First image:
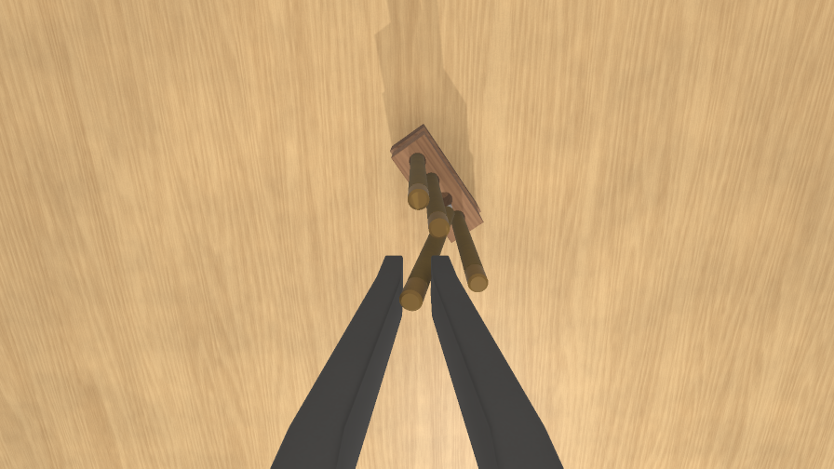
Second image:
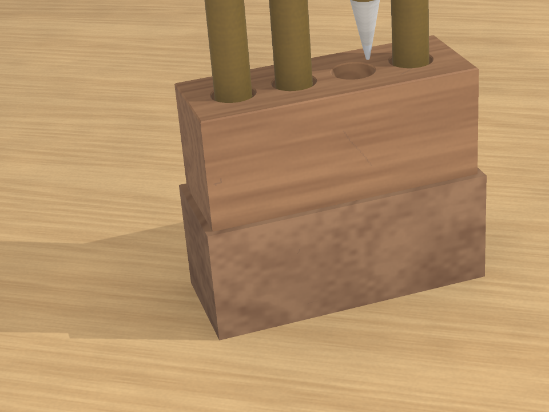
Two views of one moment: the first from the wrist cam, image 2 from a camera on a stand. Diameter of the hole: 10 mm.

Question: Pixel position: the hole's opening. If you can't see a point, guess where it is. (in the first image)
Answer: (444, 200)
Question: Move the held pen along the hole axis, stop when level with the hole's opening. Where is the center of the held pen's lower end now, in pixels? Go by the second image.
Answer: (368, 64)
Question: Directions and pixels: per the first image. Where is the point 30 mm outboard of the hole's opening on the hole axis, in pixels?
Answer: (447, 213)
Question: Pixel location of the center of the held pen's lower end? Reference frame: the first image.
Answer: (450, 204)
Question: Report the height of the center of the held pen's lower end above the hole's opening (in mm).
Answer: 1.4
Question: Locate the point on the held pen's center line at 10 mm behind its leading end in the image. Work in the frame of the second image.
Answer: (366, 21)
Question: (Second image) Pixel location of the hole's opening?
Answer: (353, 70)
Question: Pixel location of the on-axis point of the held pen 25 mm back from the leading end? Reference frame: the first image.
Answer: (445, 217)
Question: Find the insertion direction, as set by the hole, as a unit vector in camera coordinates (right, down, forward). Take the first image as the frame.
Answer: [0.00, -0.31, 0.95]
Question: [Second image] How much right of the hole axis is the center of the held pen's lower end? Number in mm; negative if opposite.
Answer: 3.5
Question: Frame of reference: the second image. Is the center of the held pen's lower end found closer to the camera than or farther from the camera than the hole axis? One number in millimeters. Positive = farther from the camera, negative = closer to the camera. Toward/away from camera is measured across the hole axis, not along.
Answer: 3.1
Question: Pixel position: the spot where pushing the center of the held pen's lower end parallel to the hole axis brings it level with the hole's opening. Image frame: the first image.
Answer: (450, 204)
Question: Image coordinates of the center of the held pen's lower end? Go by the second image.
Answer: (367, 58)
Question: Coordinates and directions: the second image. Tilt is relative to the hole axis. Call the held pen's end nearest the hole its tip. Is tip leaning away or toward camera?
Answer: away
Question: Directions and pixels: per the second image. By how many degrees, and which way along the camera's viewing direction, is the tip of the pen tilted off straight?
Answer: 11° away from the camera
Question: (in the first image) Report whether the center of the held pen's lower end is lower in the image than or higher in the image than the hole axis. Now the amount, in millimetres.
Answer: 2.6 mm lower
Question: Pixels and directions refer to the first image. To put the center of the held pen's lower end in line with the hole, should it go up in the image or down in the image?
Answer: up
